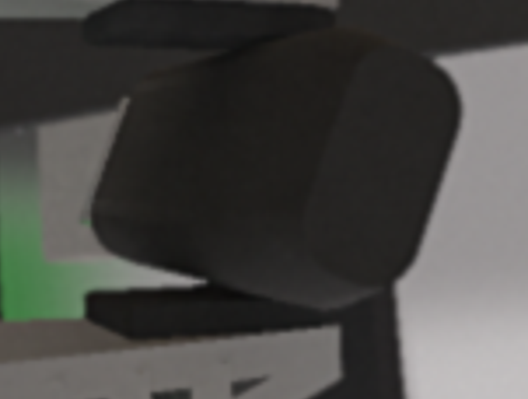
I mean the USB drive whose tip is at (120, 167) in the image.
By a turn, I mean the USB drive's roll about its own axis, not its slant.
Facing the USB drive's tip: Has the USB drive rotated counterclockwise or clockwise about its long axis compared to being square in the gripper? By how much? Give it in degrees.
Counterclockwise, 21.7 degrees
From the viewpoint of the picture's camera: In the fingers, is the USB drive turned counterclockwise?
No
